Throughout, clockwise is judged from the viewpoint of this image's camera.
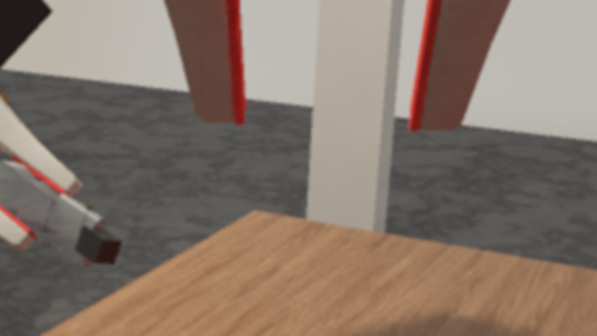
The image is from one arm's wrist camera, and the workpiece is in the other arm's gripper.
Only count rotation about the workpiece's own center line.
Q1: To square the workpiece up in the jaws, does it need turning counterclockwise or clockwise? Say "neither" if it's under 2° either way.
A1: clockwise
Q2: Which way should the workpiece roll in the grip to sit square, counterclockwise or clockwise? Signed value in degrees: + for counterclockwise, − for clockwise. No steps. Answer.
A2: -29
